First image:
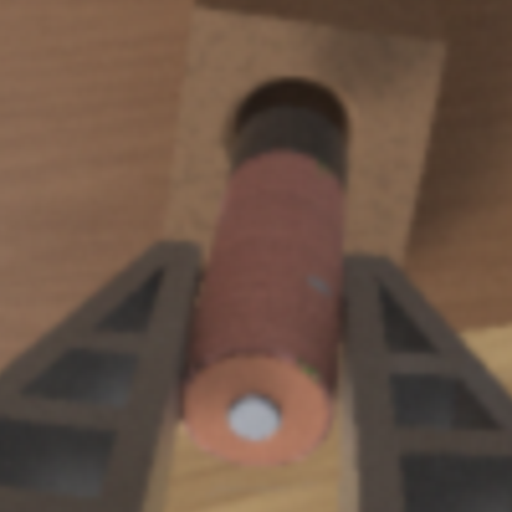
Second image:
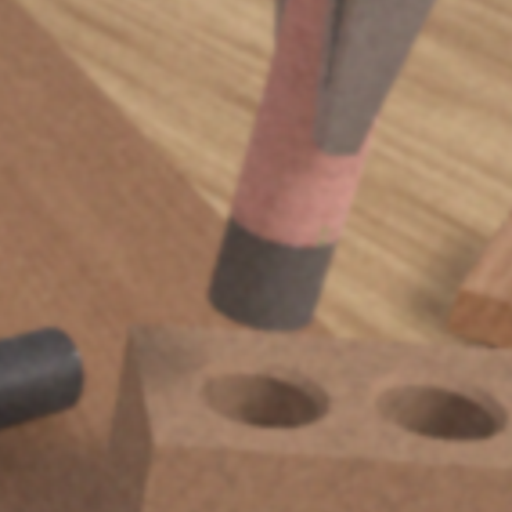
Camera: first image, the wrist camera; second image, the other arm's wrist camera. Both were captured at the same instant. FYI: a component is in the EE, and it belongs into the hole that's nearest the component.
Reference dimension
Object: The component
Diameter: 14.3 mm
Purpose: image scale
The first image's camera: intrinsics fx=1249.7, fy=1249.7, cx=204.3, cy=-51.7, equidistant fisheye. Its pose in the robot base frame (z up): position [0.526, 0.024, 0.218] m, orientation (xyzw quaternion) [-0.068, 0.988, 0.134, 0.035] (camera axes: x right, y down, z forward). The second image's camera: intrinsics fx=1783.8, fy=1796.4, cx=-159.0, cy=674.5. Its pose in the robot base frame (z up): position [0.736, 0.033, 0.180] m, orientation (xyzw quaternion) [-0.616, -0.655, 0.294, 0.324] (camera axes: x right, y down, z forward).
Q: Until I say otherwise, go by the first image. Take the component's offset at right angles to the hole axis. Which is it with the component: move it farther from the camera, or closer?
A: Move it farther from the camera, 2.8 mm.

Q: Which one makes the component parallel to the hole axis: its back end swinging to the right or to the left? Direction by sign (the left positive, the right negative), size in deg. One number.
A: -2.1

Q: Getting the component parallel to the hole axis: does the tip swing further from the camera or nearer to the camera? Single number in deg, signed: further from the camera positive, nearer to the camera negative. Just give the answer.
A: 3.3

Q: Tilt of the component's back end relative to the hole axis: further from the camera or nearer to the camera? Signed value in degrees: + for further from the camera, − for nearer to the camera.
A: 3.3
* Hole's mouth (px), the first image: [291, 135]
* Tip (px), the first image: [290, 156]
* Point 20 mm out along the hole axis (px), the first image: [288, 202]
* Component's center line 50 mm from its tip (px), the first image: [255, 411]
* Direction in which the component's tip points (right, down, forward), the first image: [0.12, -0.31, 0.94]
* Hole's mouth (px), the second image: [260, 393]
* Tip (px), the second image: [259, 307]
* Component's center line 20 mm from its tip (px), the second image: [302, 163]
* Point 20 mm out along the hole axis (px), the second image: [292, 255]
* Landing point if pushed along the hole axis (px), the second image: [240, 392]
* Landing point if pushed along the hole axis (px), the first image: [292, 116]

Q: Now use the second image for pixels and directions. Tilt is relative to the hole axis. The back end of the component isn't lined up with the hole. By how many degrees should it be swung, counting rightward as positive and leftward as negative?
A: -3.8°

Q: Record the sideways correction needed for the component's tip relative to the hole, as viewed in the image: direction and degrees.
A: Right, 3.8°
